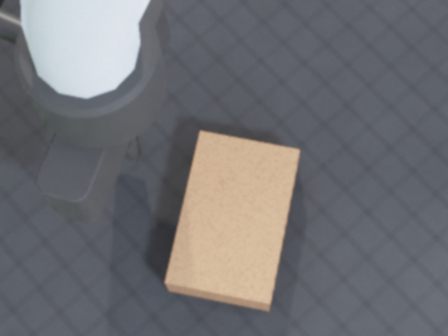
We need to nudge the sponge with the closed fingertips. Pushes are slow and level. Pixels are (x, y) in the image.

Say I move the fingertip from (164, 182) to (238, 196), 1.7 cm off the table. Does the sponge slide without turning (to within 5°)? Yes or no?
No
